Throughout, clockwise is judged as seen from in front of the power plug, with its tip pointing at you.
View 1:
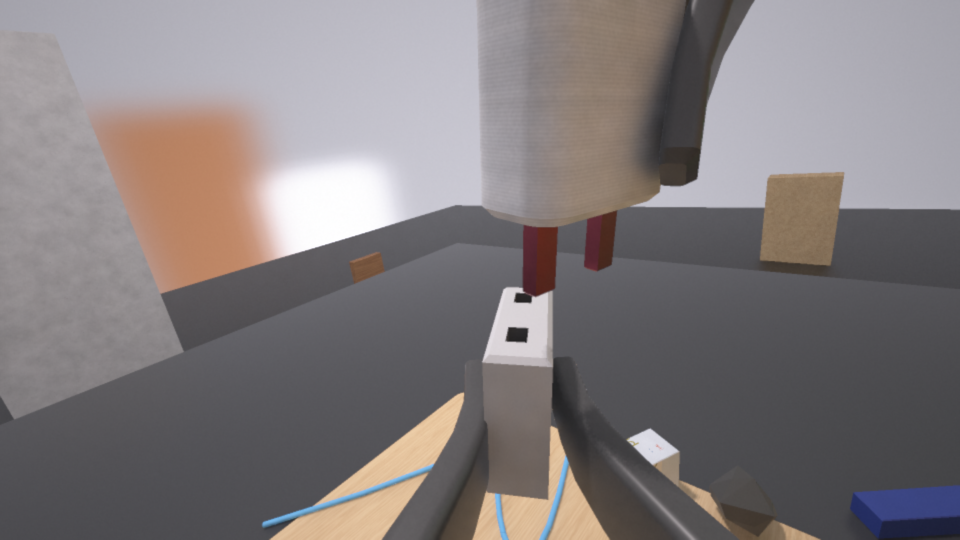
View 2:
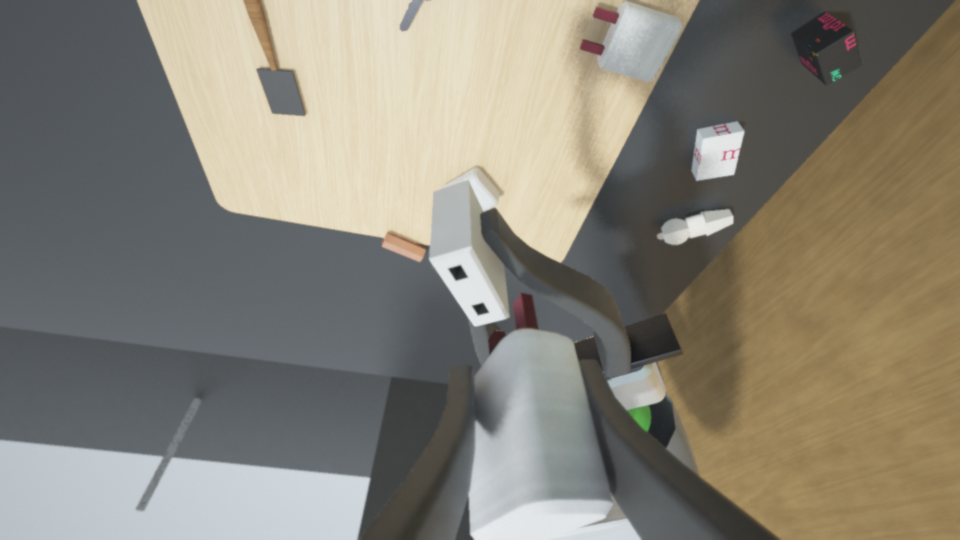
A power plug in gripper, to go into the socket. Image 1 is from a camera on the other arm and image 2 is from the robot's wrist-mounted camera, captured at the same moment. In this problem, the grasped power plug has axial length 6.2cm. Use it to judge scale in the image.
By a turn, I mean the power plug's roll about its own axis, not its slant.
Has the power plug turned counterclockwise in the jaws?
yes
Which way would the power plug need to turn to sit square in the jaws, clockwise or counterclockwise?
clockwise
